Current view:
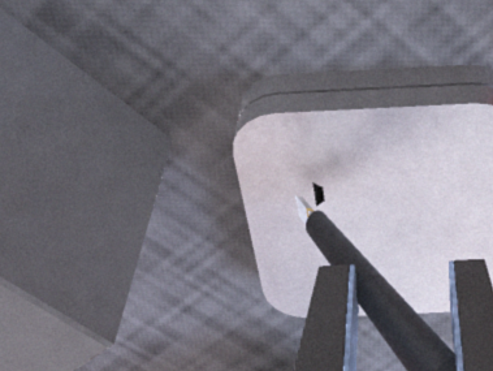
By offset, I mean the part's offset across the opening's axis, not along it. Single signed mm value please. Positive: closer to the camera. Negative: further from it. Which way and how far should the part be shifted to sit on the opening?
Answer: -0.9

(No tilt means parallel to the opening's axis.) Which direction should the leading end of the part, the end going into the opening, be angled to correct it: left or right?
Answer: right

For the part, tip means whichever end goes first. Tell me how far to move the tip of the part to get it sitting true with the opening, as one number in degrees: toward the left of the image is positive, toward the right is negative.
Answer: -30°

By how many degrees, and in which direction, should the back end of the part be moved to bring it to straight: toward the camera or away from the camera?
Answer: 7°, away from the camera

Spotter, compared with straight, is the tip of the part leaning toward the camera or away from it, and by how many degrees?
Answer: Away from the camera, 7°

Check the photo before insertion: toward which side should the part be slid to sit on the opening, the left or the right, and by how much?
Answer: The right, 3.2 mm
